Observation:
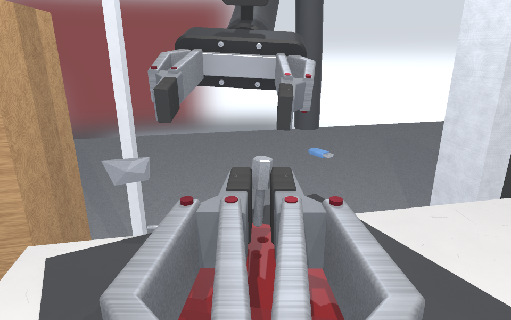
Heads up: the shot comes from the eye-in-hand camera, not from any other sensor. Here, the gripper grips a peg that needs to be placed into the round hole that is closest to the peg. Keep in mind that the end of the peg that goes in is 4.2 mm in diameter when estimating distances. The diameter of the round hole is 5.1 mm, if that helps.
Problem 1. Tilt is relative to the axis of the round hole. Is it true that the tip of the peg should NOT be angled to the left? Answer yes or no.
yes
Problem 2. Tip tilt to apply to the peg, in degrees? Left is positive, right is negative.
-4°
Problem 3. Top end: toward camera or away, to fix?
toward
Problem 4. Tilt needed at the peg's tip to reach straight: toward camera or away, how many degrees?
Away, 2°
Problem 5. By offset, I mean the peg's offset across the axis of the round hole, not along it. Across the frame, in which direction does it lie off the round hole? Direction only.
left
